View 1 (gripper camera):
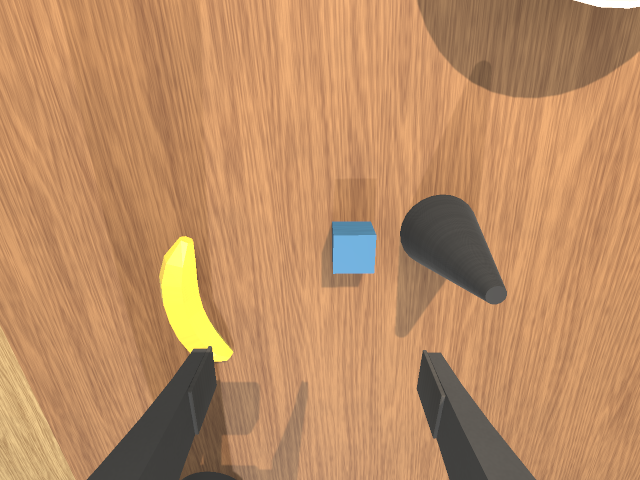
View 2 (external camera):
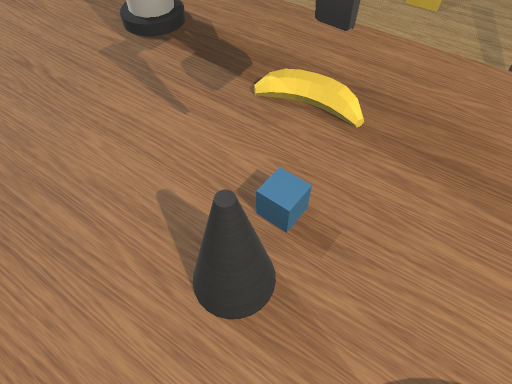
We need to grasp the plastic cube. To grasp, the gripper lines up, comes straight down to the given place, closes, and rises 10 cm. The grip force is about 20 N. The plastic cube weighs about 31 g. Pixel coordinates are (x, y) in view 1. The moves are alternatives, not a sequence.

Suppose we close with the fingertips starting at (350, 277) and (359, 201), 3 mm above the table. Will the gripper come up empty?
No.

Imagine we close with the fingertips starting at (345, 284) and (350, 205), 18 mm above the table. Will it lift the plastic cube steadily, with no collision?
Yes

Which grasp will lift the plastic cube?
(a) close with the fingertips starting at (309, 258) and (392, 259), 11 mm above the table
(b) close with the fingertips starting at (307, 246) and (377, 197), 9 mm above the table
(a)

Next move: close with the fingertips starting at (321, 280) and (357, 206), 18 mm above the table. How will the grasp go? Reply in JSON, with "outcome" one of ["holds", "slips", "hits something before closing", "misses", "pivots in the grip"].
{"outcome": "holds"}

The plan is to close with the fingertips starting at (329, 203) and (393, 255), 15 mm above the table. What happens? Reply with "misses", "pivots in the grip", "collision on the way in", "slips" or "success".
slips

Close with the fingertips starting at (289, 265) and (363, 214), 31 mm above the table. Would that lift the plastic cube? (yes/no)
no

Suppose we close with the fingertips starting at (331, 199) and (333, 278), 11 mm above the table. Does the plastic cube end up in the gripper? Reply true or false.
true

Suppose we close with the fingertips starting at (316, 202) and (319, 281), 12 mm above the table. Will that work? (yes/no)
no

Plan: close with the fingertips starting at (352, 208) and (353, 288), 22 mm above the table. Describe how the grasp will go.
It's held firmly, and lifts cleanly.
